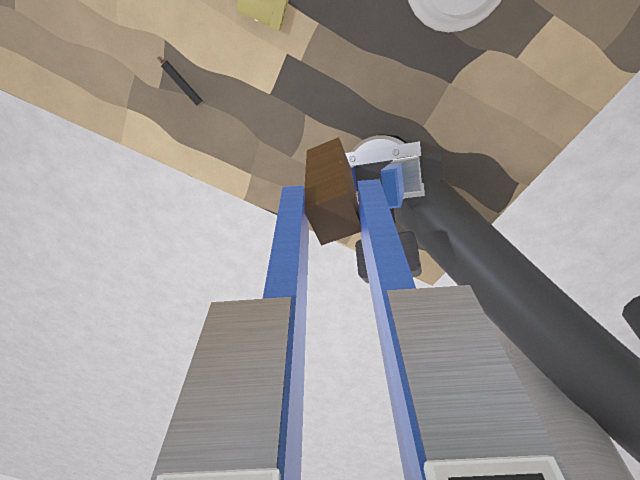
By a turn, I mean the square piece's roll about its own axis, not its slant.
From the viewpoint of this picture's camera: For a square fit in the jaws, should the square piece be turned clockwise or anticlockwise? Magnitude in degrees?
Clockwise, 18°
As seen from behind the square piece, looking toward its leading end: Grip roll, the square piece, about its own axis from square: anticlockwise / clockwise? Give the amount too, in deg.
Anticlockwise, 18°
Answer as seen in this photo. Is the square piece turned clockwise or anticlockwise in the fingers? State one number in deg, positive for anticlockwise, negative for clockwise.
+18
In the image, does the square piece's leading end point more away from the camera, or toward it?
Away
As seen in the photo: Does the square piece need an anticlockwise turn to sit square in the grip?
No
